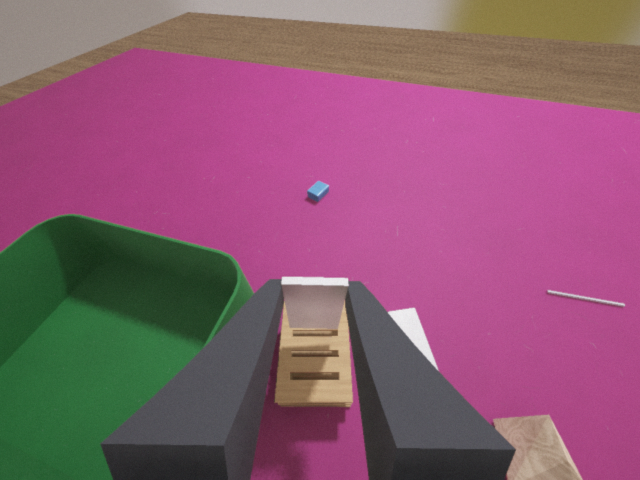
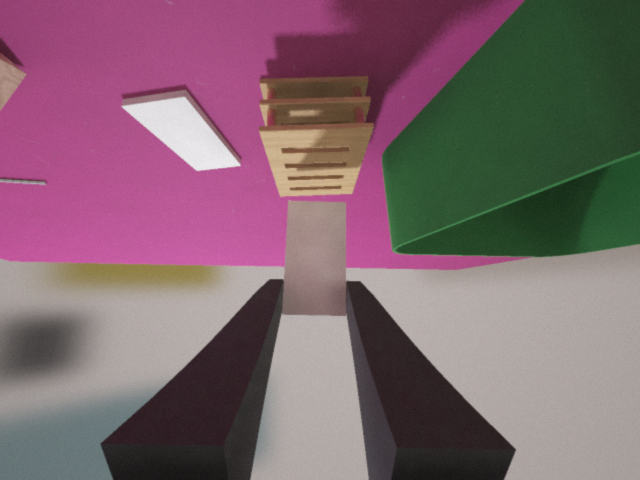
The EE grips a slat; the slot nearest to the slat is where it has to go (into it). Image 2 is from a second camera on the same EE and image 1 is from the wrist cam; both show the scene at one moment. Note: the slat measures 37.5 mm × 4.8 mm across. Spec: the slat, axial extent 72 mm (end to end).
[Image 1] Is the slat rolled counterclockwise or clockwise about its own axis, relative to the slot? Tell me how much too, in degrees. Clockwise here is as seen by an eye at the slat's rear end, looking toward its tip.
0°
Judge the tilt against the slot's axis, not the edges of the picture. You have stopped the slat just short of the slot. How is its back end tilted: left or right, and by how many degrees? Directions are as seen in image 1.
Right, 4°
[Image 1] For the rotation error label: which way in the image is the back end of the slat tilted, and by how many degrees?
Right, 4°
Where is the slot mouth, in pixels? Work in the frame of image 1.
(315, 333)
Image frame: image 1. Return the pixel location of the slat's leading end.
(313, 325)
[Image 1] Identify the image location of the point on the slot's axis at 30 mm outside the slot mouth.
(312, 320)
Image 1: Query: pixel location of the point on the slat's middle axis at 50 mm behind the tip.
(314, 297)
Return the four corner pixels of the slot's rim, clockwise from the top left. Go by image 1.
(292, 329), (337, 329), (338, 336), (292, 336)
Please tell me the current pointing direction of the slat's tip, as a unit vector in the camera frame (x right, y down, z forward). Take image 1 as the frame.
[-0.03, 0.61, 0.79]
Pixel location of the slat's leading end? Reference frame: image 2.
(317, 202)
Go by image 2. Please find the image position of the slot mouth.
(315, 177)
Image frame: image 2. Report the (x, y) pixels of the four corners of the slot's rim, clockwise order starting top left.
(287, 176), (344, 174), (343, 178), (288, 180)
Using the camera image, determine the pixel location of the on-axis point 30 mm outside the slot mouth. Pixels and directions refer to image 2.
(317, 219)
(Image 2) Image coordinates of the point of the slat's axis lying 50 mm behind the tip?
(315, 278)
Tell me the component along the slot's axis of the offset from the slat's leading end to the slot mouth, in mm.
18.3 mm
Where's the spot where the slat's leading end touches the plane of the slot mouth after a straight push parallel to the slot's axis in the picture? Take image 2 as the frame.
(315, 177)
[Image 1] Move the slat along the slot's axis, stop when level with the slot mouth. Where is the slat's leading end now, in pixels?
(315, 333)
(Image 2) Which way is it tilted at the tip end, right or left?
right
